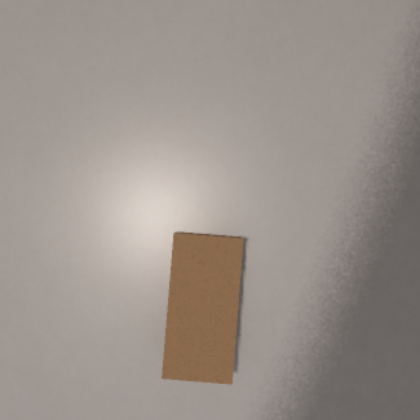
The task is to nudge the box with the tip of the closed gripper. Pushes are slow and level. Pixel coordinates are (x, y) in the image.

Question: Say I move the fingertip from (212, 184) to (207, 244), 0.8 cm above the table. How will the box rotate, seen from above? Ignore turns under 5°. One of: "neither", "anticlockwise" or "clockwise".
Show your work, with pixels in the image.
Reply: In the image, it goes mostly down.
The center of mass is at (203, 303).
The push's line passes through the center of mass.
Pushing down, through the center of mass, slides it with almost no turn.
Answer: neither
